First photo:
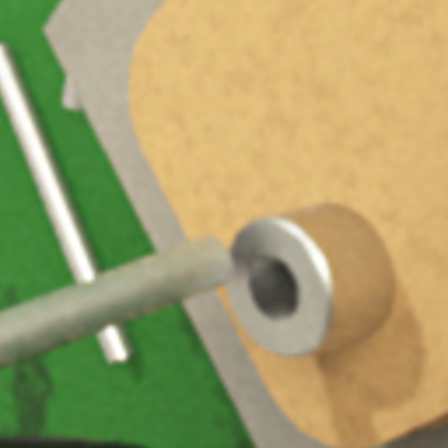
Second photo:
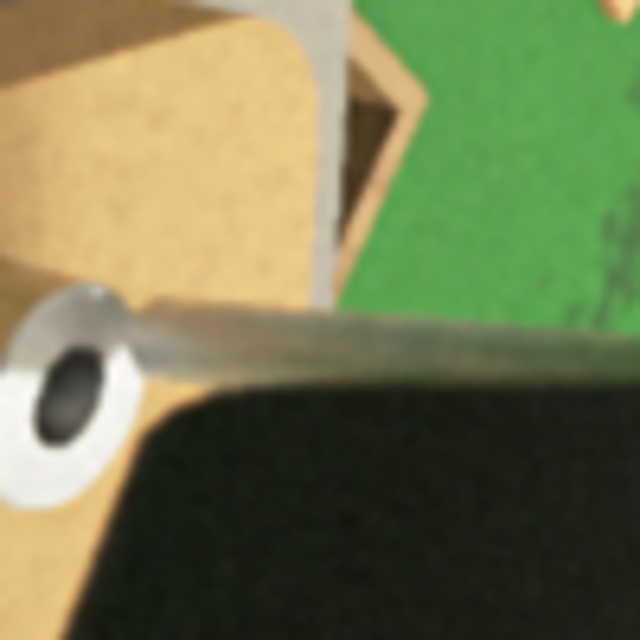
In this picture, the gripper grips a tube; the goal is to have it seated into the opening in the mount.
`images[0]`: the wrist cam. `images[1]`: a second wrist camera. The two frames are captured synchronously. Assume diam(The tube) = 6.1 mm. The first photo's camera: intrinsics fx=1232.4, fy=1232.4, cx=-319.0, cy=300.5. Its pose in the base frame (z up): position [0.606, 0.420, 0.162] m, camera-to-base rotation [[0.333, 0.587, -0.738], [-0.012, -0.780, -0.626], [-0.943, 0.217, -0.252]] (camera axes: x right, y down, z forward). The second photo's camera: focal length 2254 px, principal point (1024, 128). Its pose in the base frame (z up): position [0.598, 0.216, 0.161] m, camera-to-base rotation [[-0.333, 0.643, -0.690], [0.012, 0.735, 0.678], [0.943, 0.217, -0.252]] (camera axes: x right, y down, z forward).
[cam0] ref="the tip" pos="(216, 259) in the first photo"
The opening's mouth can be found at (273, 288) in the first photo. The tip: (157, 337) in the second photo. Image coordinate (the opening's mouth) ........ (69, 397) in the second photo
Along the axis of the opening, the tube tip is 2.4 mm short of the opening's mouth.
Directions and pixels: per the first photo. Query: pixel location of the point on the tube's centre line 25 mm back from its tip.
(20, 333)
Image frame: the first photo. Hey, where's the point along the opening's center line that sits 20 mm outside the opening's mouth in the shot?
(121, 328)
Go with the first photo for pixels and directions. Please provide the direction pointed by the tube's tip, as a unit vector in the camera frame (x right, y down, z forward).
[0.94, -0.34, 0.09]
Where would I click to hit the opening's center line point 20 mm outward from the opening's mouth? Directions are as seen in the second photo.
(320, 471)
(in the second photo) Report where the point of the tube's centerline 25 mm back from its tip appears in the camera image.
(456, 365)
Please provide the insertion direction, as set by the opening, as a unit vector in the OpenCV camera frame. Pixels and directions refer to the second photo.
[-0.94, -0.22, 0.25]
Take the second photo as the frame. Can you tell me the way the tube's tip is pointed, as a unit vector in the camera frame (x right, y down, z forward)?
[-0.94, -0.04, 0.35]
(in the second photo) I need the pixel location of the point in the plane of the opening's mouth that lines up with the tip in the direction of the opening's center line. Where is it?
(128, 329)
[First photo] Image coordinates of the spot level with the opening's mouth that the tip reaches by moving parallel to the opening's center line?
(234, 255)
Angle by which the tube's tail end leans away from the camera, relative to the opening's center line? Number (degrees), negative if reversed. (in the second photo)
-8
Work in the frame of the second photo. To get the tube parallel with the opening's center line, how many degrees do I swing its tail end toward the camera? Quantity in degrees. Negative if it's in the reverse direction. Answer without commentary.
-8
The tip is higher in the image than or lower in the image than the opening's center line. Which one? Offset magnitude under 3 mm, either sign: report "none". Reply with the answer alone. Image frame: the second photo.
higher
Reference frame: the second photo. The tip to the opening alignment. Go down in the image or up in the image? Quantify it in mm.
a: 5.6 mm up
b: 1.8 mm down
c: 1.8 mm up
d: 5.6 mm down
d
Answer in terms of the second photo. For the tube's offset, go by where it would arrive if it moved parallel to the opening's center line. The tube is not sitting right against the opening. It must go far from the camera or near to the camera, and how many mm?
Near to the camera, by 3.7 mm.
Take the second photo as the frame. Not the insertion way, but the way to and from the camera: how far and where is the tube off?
3.7 mm too far from the camera
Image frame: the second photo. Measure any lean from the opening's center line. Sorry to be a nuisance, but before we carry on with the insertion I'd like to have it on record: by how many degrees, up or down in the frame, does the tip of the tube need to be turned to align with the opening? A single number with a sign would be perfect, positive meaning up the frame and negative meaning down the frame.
+8°
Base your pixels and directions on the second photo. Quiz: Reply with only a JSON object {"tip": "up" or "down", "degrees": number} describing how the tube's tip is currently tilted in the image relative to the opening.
{"tip": "down", "degrees": 8}
